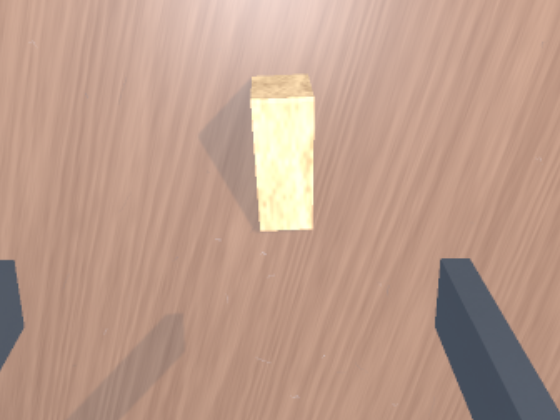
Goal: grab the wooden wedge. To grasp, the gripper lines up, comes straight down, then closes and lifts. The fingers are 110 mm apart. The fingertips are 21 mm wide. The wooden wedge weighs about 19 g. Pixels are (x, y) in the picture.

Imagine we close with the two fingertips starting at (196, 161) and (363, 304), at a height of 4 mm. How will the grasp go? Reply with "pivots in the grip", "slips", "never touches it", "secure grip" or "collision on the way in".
slips
